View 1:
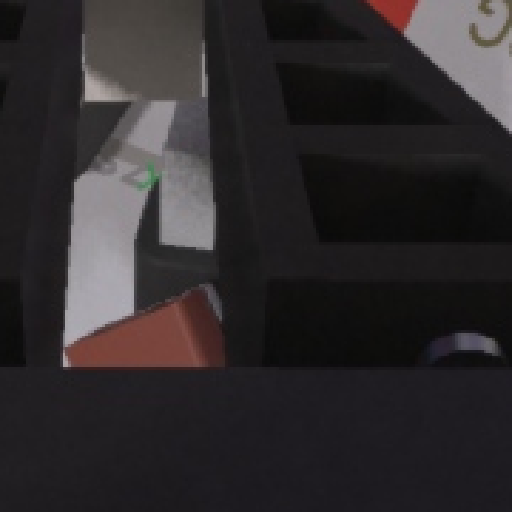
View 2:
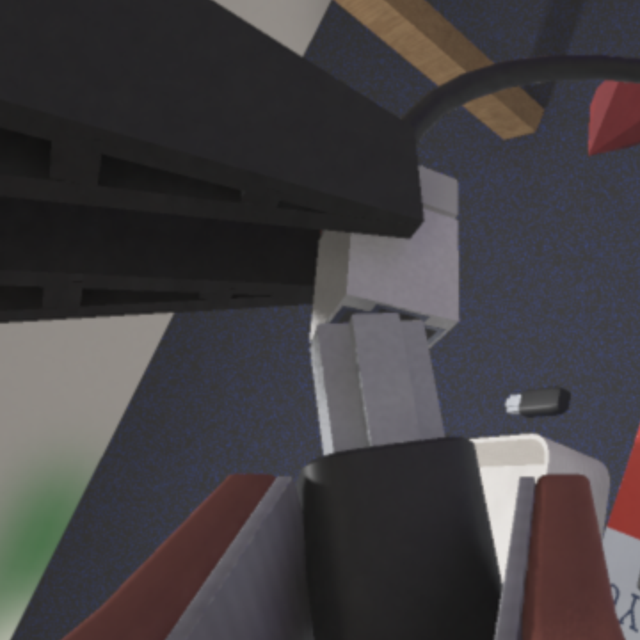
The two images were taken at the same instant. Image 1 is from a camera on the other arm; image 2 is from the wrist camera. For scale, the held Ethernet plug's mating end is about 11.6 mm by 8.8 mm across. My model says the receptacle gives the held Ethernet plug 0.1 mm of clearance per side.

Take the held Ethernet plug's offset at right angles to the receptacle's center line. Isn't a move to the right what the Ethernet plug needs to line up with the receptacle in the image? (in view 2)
Yes

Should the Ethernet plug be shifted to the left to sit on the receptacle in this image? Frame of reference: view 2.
No

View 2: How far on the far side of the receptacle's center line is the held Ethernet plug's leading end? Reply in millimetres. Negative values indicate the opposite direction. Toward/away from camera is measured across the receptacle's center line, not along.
-7.7

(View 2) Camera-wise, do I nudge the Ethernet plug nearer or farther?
farther

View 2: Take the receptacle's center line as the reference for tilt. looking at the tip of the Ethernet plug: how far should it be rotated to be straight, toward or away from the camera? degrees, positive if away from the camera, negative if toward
+4°

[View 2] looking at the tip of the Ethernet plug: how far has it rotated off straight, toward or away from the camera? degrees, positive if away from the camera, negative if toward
-4°

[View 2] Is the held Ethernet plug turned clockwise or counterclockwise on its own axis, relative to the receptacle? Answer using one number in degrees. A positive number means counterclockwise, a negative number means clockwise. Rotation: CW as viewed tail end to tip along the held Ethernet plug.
11

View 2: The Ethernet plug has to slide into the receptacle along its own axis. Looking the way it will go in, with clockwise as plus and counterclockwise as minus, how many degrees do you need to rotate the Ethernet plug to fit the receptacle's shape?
+11°

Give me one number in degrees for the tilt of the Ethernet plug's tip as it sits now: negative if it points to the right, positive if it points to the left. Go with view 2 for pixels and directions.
+11°

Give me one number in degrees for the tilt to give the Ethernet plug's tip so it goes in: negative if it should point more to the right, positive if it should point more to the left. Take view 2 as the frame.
-11°
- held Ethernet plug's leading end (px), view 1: (197, 123)
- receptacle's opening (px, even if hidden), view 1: (143, 76)
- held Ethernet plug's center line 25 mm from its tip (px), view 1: (192, 274)
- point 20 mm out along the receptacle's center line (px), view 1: (143, 217)
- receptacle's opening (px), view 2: (383, 331)
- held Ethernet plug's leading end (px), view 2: (366, 333)
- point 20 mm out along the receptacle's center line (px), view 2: (377, 483)
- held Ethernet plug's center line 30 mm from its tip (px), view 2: (408, 600)
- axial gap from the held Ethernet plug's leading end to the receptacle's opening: 4.3 mm
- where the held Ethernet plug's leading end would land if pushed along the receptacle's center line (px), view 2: (368, 301)
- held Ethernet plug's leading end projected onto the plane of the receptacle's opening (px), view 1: (197, 91)
